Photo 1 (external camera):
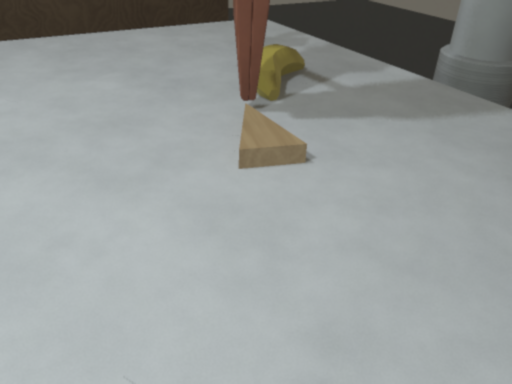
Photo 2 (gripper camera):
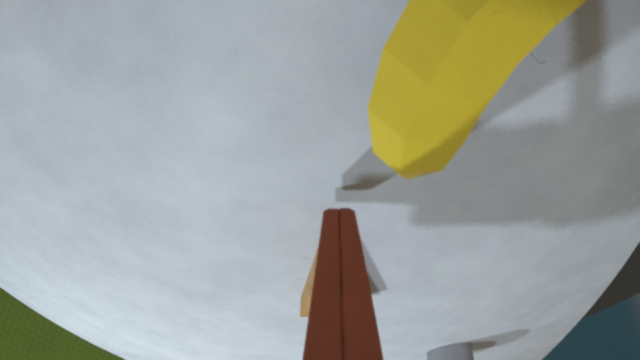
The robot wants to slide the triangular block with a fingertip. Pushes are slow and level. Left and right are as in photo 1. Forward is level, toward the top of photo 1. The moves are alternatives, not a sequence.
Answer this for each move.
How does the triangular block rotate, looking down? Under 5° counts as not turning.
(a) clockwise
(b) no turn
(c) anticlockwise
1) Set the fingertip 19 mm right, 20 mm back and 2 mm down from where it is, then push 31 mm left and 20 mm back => c
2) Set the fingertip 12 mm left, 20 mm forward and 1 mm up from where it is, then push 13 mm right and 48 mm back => b
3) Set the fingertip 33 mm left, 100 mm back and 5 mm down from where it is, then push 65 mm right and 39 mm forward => c
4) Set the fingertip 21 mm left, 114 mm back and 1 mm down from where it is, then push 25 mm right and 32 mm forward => c
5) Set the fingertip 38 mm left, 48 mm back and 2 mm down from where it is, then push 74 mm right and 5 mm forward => a
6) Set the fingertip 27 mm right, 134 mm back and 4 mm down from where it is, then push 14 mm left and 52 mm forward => b
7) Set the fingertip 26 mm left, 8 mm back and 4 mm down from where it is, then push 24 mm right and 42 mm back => a
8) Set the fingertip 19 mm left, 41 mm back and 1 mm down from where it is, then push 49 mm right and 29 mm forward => a
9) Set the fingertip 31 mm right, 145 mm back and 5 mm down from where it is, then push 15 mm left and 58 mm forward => b
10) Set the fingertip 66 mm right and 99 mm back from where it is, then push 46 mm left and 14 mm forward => a
